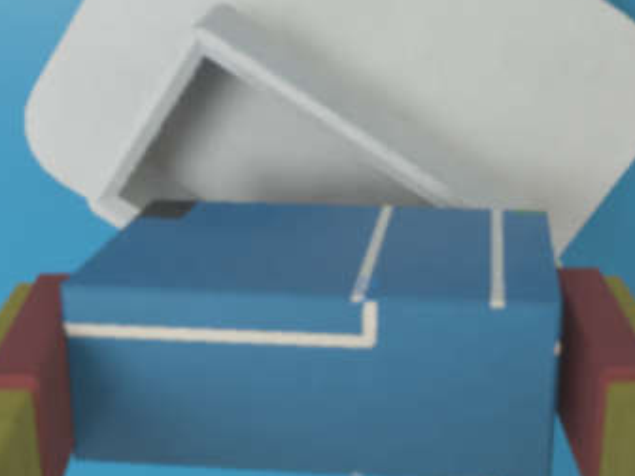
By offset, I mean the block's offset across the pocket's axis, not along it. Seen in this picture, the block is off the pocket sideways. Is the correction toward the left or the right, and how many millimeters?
Toward the left, 3.9 mm
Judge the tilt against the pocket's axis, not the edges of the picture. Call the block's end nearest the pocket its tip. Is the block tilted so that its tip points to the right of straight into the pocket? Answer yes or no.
yes
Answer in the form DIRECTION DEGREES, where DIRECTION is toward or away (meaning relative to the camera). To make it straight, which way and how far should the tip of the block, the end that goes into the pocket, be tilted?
toward 2.1
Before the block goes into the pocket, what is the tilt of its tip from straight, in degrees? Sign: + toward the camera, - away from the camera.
-2.1°
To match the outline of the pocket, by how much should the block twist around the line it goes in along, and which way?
Clockwise, 33.6°.
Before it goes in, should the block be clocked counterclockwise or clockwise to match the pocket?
clockwise
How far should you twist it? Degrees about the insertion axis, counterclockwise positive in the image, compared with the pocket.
-33.6
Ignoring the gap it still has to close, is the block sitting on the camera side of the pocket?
No
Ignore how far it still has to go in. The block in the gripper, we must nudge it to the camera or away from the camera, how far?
To the camera, 2.0 mm.
